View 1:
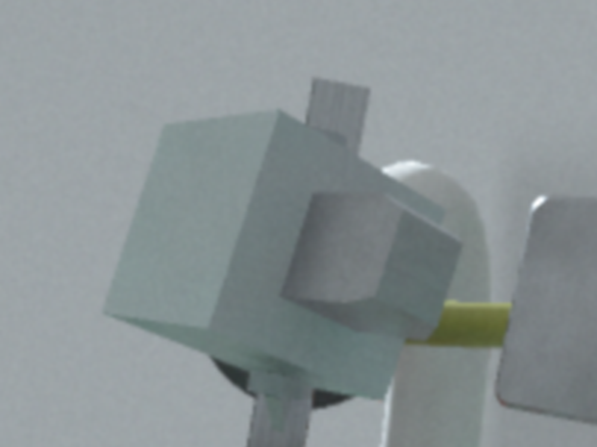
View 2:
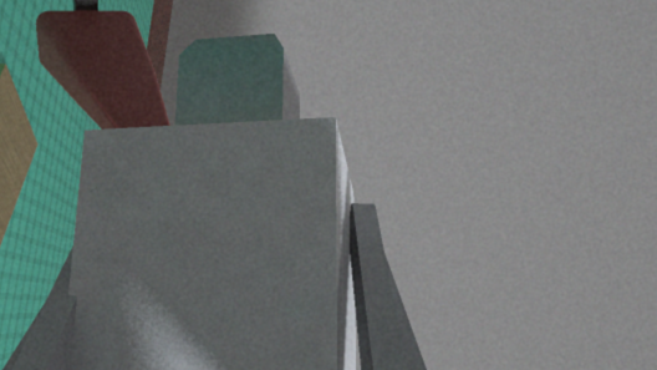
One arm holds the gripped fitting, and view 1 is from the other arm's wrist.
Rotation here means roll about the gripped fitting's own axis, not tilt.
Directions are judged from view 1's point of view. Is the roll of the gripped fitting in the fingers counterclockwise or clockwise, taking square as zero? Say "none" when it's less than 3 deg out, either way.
clockwise
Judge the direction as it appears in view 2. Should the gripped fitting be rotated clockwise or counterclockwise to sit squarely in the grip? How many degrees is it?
clockwise, 9 deg
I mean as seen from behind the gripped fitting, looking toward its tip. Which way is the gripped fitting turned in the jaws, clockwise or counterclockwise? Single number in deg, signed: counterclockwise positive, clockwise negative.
9
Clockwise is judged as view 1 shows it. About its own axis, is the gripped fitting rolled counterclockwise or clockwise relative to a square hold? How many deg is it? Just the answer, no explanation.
clockwise, 9 deg
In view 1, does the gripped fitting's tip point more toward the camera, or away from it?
toward
